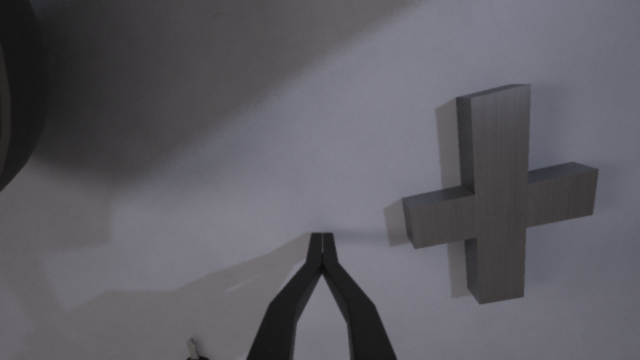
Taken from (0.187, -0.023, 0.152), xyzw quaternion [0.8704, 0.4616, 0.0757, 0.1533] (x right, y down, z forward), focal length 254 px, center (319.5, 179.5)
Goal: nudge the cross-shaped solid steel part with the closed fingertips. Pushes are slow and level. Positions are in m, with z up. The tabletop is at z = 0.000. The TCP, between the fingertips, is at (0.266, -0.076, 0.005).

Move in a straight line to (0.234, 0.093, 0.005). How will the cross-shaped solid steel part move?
It slides, and turns clockwise by about 25° (seen from above).

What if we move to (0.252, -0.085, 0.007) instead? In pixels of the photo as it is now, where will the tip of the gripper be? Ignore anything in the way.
(299, 232)

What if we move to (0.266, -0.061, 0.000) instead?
(340, 224)

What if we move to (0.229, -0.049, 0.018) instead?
(324, 182)

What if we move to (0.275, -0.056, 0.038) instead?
(362, 266)
